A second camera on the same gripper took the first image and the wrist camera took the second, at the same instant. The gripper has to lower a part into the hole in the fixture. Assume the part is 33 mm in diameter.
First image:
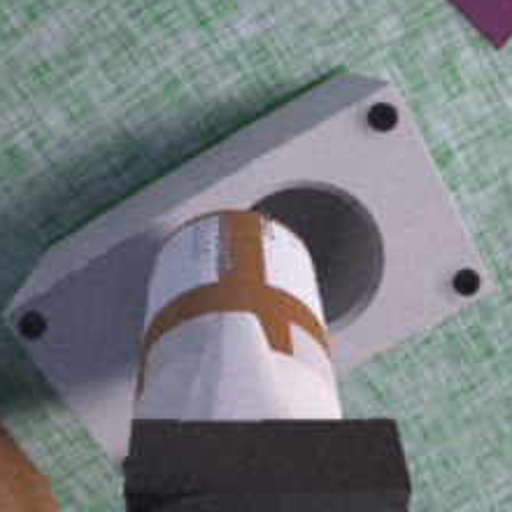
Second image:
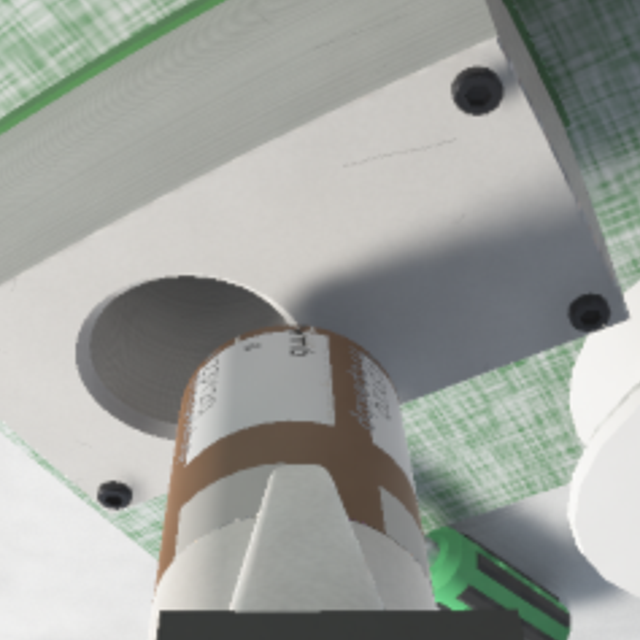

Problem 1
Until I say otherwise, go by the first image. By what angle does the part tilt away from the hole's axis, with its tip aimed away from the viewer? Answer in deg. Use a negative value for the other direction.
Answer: -14
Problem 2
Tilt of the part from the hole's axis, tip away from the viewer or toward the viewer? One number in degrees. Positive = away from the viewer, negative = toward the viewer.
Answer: -14
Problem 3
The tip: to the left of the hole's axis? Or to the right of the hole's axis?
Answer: left
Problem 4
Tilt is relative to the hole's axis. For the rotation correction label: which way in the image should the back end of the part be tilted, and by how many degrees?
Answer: Right, 5°
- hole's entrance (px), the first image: (301, 263)
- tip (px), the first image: (232, 280)
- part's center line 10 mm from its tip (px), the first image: (233, 308)
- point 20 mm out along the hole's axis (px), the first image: (314, 292)
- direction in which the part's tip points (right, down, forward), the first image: [0.00, -0.59, 0.81]
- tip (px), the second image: (290, 421)
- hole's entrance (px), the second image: (192, 365)
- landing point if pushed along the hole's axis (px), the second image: (291, 366)
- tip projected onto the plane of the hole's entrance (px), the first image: (230, 263)
